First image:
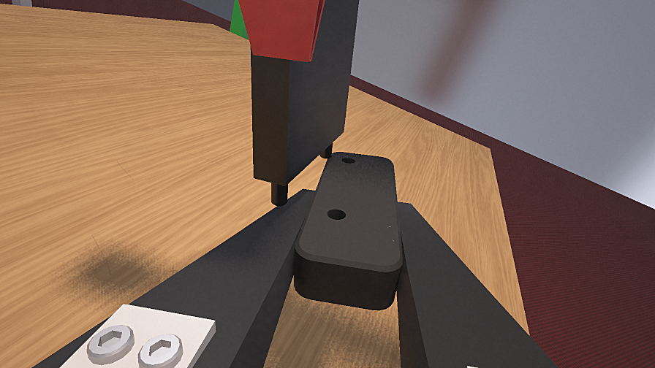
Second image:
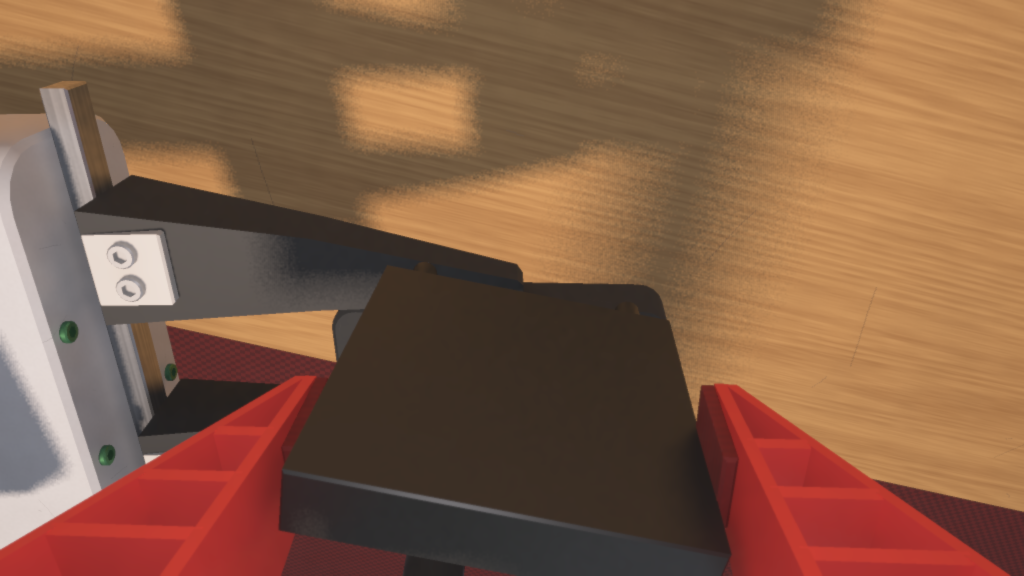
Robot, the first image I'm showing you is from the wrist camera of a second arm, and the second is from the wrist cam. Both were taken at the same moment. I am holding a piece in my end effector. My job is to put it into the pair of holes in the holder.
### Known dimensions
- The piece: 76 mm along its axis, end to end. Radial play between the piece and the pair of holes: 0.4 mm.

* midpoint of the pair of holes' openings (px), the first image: (343, 183)
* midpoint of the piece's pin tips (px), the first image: (305, 176)
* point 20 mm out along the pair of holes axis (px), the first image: (348, 135)
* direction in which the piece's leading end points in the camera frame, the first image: [-0.09, 0.88, 0.46]
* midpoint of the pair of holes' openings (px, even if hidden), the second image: (522, 349)
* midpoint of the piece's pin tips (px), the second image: (526, 291)
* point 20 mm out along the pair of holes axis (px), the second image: (517, 397)
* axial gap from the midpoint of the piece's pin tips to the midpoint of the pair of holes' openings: 0 mm
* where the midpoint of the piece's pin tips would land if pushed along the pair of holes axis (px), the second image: (526, 290)
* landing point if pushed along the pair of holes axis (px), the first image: (305, 177)
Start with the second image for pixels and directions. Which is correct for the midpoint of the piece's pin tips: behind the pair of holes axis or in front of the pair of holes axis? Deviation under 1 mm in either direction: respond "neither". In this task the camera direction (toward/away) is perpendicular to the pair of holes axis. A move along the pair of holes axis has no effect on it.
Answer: in front
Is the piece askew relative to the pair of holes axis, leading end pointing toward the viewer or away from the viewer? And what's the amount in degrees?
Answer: toward, 1 deg
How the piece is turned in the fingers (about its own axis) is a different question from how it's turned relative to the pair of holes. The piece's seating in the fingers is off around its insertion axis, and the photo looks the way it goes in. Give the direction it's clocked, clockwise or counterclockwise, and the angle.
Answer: clockwise, 11°
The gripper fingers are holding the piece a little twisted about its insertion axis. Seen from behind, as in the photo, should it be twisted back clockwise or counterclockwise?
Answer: Counterclockwise
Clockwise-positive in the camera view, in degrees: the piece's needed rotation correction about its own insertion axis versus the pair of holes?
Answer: -11°
